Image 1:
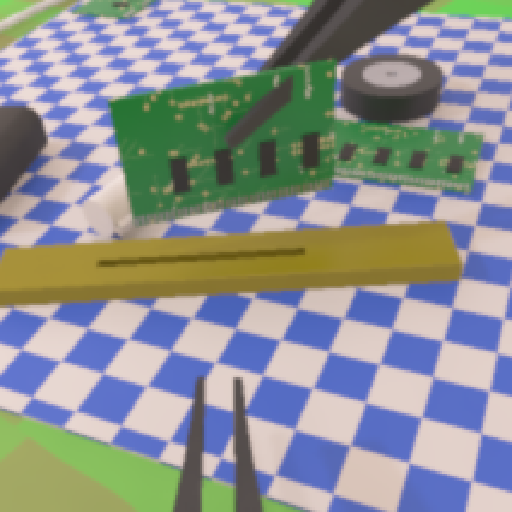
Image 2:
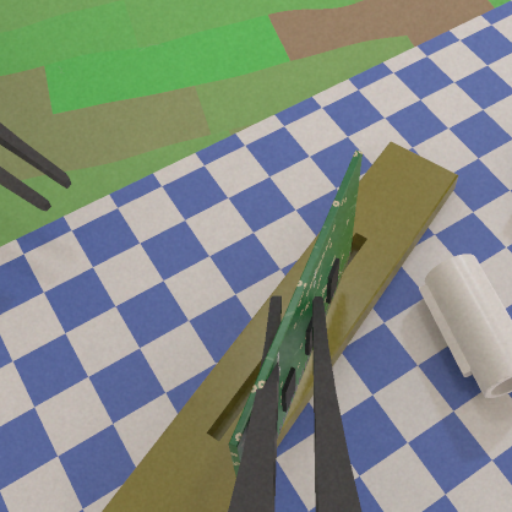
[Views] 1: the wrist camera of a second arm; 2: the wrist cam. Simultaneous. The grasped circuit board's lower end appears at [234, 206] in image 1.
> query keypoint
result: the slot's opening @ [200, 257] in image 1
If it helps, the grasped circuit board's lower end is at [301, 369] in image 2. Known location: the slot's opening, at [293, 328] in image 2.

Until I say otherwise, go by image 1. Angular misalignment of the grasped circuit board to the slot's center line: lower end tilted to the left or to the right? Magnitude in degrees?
0 degrees
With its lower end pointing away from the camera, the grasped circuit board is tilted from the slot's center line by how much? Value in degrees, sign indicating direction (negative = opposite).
0
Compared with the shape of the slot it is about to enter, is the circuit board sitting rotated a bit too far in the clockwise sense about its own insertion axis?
No
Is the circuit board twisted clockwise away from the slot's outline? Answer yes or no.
No
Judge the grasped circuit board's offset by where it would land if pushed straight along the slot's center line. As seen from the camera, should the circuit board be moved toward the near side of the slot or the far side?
near
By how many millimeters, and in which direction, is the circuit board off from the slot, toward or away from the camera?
10 mm away from the camera
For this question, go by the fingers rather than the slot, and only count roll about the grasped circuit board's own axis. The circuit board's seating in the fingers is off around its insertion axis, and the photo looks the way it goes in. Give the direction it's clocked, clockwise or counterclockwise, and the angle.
clockwise, 20°
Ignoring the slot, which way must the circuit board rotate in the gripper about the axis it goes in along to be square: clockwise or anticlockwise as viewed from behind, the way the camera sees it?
anticlockwise
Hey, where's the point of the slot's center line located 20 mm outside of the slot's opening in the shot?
[192, 207]
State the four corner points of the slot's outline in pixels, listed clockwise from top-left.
[97, 260], [304, 247], [305, 254], [96, 267]
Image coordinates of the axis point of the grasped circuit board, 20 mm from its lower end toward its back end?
[230, 152]
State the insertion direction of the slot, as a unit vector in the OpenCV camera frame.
[0.09, 0.74, 0.67]
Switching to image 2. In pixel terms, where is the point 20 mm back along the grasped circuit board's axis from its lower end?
[302, 333]
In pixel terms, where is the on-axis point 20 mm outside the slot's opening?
[293, 292]
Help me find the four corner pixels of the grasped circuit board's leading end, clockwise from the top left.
[342, 258], [348, 260], [252, 503], [245, 500]
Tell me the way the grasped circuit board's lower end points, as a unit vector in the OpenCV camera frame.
[-0.01, 0.56, 0.83]
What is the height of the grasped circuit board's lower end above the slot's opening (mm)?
12 mm
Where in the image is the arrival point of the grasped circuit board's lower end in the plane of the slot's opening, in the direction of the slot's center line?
[301, 387]
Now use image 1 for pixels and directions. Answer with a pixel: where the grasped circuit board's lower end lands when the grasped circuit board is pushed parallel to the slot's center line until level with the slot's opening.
[237, 235]
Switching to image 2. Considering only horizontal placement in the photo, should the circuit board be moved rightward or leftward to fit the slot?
It should be moved leftward.
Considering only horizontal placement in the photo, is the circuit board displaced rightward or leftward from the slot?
It's displaced rightward.
